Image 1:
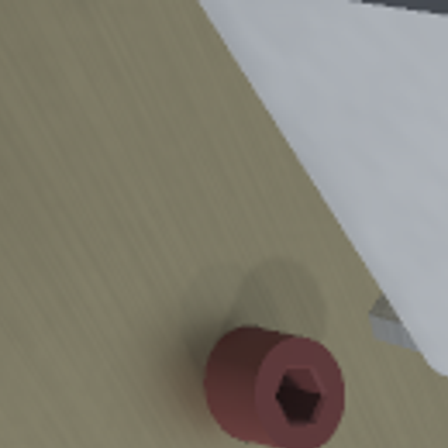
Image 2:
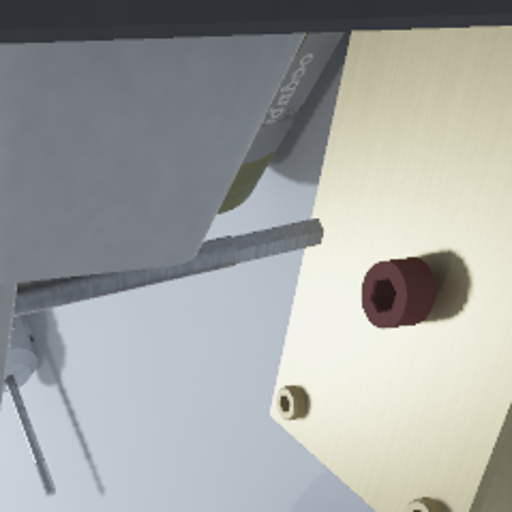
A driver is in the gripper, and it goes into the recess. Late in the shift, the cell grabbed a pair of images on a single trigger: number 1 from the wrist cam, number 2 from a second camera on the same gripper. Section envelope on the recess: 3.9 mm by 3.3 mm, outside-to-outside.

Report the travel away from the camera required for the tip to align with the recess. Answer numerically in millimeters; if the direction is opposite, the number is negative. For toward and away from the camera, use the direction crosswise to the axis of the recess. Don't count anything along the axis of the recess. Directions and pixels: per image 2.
3
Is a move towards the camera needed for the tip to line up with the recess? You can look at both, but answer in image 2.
No
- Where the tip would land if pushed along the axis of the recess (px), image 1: (239, 286)
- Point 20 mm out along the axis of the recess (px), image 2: (223, 318)
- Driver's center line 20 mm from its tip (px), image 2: (140, 271)
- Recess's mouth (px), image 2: (383, 295)
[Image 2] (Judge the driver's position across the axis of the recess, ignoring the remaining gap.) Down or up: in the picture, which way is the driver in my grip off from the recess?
up
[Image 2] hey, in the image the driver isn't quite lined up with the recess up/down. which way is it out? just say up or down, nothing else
up
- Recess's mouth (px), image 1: (301, 395)
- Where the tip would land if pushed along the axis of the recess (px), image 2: (398, 221)
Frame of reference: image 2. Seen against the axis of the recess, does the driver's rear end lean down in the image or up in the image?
Down
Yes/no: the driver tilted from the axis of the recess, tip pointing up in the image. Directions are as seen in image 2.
Yes
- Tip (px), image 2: (316, 231)
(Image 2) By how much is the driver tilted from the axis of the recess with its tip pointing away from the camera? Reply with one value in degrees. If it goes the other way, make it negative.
-2
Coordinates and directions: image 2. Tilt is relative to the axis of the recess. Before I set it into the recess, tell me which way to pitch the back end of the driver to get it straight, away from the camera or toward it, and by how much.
Toward the camera by 2°
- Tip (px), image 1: (383, 316)
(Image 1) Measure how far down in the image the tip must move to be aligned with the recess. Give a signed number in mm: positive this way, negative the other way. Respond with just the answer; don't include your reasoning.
6
